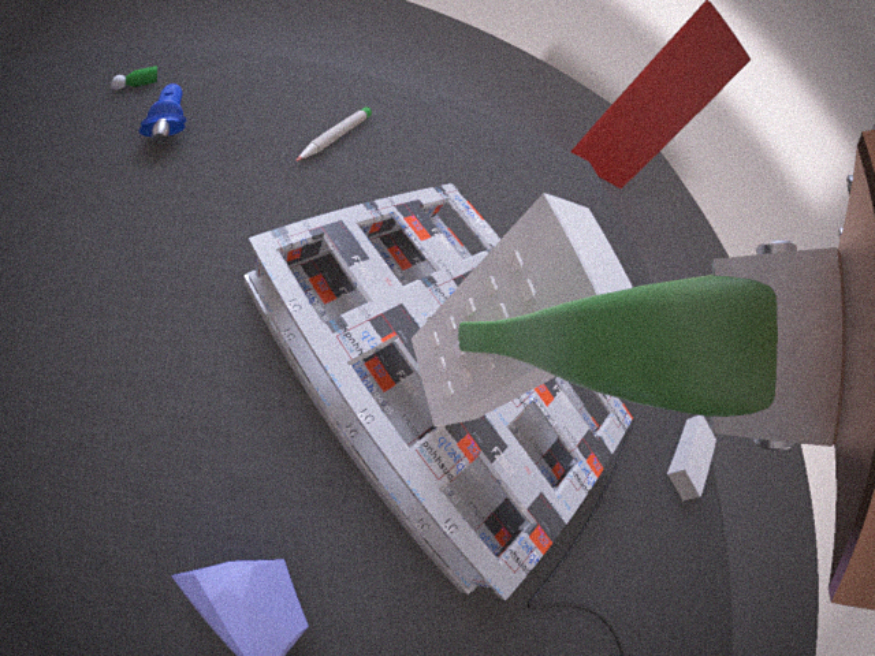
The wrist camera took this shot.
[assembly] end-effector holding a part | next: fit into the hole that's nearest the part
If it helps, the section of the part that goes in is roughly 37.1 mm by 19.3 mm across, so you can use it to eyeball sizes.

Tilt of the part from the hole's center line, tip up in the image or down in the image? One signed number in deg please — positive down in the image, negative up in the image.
+1

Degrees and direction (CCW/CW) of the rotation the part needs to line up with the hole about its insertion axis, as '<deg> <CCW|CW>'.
25 CCW

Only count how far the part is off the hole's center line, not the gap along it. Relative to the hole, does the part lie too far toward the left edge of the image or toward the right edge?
It lies too far toward the right edge.

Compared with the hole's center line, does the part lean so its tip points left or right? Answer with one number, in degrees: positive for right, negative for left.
-2

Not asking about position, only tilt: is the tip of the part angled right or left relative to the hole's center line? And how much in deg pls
2° left

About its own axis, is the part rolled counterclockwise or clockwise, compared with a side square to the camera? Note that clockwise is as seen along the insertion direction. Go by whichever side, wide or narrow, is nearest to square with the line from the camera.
Clockwise

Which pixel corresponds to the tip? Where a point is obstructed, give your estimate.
[442, 379]

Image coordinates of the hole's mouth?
[402, 391]

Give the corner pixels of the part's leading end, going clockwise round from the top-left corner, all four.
[412, 340], [450, 338], [473, 418], [434, 425]

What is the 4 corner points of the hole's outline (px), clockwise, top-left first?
[351, 363], [395, 339], [451, 416], [410, 447]

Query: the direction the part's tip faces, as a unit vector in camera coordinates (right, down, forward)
[-0.45, 0.47, 0.76]

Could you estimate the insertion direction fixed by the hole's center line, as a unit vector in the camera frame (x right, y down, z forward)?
[-0.42, 0.45, 0.78]

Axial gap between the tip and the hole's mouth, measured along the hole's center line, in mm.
16 mm

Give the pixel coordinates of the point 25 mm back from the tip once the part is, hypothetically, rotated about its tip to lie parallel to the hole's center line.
[474, 354]

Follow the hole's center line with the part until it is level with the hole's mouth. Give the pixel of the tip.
[426, 391]
